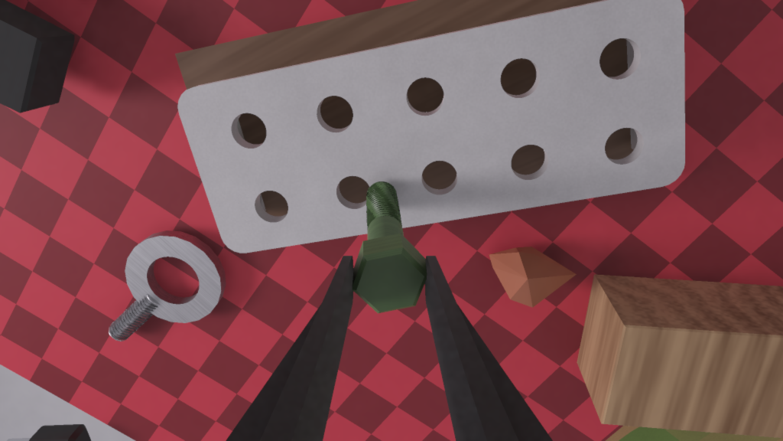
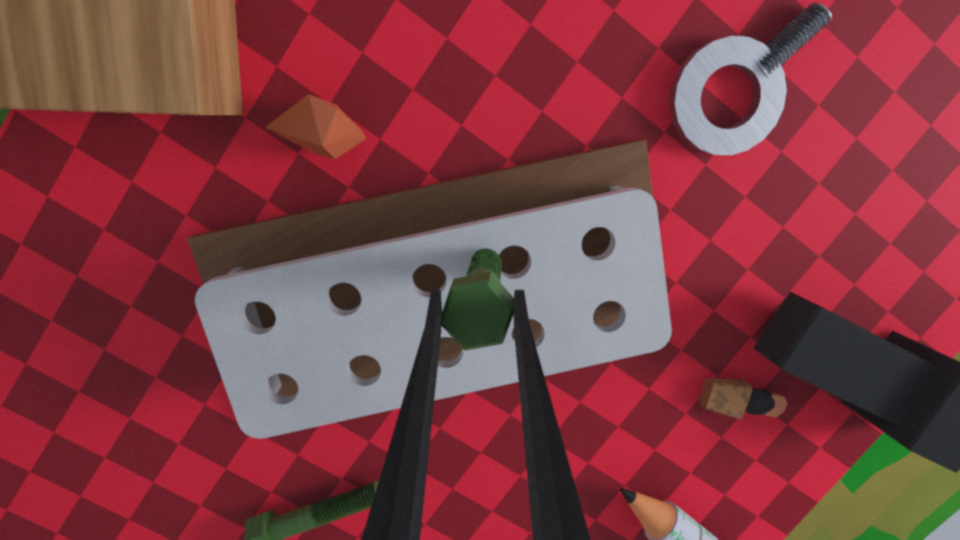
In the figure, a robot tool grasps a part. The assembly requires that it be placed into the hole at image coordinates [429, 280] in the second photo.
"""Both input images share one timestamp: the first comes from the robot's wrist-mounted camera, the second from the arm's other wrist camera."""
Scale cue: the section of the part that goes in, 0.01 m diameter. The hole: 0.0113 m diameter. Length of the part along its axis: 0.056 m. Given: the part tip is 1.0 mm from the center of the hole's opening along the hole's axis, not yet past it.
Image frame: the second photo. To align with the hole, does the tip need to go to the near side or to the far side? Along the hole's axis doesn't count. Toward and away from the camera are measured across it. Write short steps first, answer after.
The second photo: tip at (486,262), hole at (429,280)
The first photo: tip at (381,195), hole at (439,177)
Let g be the gap along the axis, d the offset away from the second photo's camera, and s the offset to the right in the second photo
s ≈ 19.0 mm
In the second photo it looks -6.3 mm out along the axis: 0.28 g + 0.94 d - 0.18 s = -6.3
In the first photo it looks 4.8 mm out along the axis: 0.29 g - 0.95 d + 0.07 s = 4.8
Solving: g = 1.0 mm, d = -3.4 mm
Final answer: far side
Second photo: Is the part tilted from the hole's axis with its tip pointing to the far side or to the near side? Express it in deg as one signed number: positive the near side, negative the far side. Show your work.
If it were straight, the part would be seen about 15° from end-on
It's seen about 13° from end-on
Its back end leans 15 - 13 = 2° to the near side, so its tip points to the far side
Final answer: -2
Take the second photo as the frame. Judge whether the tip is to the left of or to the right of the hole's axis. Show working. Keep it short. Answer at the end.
Tip at (486,262), hole at (429,280)
Gap along the axis ≈ 1.0 mm
Pushed straight in, it lands at (485,261)
Its miss has a component of 58.8 px right
Scale that way ≈ 3.1 px/mm
Offset = 58.8 / 3.1 = 19.0 mm
Final answer: right
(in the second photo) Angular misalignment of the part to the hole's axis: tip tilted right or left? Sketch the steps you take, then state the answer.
Tip at (486,262)
50 mm back along its center line: (478,308)
If it were straight, that would be at (504,314)
The difference has a component of 25.3 px left
At about 4.22 px/mm, that's 25.3 / 4.22 = 6.0 mm
Its back end leans asin(6.0 / 50) = 7° that way, so its tip points right
Final answer: right
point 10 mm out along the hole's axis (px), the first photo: (439,187)
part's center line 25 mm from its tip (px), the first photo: (384,226)
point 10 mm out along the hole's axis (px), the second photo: (428,289)
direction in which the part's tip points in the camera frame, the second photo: [0.05, -0.23, 0.97]
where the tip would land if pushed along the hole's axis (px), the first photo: (381,194)
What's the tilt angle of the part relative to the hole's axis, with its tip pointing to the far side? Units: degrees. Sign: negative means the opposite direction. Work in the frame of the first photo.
-1
